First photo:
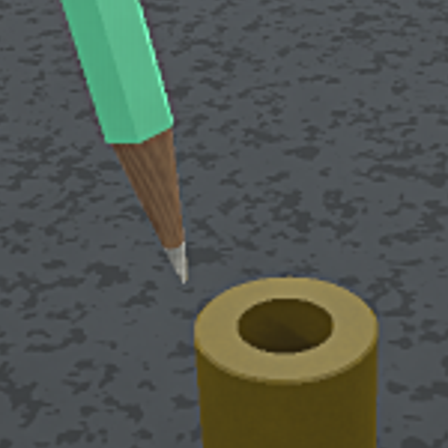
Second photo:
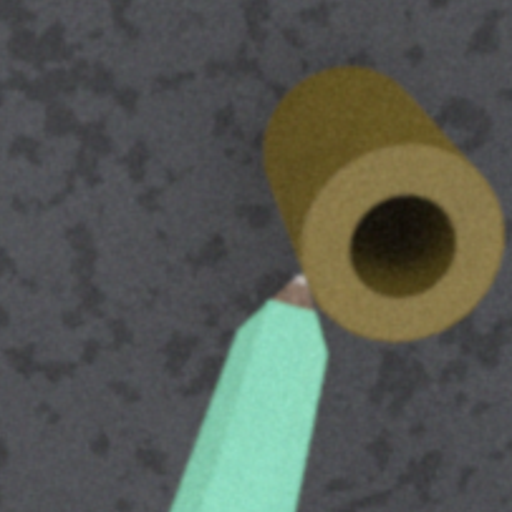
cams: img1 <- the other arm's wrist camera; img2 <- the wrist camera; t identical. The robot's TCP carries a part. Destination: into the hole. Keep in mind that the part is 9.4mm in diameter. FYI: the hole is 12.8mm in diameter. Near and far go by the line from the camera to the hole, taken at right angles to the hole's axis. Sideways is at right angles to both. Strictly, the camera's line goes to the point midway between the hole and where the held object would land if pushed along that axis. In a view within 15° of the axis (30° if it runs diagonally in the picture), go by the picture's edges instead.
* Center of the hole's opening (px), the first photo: x=285, y=325

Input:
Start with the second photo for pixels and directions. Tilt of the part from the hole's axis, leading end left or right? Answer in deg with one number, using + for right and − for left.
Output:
10

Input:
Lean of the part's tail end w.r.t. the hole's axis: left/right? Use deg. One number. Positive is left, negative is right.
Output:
10
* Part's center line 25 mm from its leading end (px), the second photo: x=279, y=352
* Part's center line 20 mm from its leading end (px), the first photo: x=143, y=143
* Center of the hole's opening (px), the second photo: x=402, y=247
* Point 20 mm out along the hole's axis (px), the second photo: x=434, y=299
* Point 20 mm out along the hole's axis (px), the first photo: x=281, y=192
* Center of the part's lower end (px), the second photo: x=300, y=279

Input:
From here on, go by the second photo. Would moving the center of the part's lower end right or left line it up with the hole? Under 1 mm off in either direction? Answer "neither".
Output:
Right

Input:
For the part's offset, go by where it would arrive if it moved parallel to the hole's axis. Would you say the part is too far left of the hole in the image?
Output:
Yes
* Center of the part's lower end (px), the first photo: x=184, y=279
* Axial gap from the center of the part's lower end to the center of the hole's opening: 7 mm
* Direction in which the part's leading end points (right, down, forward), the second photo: [0.19, -0.43, 0.88]
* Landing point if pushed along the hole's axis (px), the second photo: x=294, y=262
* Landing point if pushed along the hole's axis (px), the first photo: x=187, y=323

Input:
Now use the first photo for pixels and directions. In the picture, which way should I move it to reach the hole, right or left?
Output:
right

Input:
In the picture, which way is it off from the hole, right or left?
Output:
left
